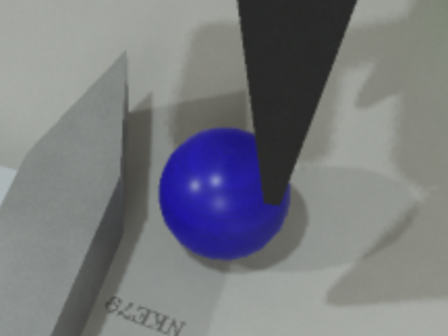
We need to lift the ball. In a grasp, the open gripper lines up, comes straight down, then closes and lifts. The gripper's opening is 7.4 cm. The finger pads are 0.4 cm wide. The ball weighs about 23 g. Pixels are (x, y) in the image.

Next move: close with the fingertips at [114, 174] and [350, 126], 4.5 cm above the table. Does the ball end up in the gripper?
No.
